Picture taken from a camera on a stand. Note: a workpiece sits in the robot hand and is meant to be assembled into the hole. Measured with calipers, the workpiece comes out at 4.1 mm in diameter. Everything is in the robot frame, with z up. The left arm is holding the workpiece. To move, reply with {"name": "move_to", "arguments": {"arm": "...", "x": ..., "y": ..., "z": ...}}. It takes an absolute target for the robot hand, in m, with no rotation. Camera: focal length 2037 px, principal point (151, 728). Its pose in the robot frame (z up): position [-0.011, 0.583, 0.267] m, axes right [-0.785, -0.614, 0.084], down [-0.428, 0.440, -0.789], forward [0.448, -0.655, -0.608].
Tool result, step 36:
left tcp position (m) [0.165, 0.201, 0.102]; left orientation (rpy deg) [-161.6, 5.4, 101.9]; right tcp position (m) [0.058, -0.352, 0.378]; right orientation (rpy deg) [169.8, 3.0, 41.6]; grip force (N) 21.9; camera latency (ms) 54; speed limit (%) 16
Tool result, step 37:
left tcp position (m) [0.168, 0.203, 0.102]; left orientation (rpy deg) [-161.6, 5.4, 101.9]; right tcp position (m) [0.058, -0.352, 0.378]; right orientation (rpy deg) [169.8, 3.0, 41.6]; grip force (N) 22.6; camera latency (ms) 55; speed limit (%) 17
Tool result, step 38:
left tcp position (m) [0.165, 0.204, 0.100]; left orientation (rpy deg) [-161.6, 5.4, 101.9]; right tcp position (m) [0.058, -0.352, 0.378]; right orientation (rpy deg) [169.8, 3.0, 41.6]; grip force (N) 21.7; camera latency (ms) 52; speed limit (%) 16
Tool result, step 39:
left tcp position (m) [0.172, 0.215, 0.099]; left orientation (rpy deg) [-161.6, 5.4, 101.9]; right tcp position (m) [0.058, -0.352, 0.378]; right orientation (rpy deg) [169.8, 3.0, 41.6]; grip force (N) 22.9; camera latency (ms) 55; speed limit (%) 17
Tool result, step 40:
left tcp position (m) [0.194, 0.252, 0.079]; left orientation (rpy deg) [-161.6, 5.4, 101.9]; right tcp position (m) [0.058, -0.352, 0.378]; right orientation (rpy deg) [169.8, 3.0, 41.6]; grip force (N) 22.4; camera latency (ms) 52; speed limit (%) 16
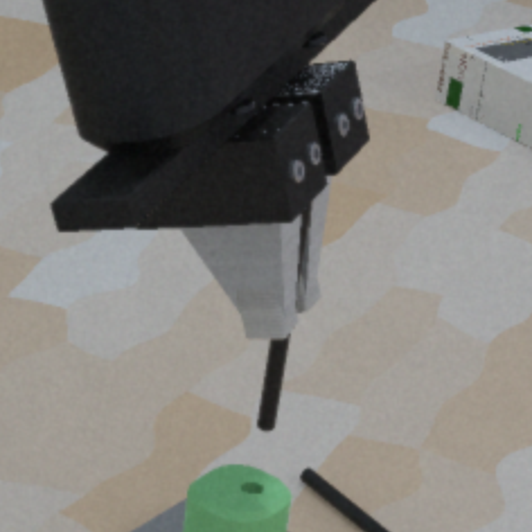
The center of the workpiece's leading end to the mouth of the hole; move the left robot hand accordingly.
{"name": "move_to", "arguments": {"arm": "left", "x": 0.195, "y": 0.253, "z": 0.064}}
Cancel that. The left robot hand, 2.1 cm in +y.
{"name": "move_to", "arguments": {"arm": "left", "x": 0.194, "y": 0.273, "z": 0.079}}
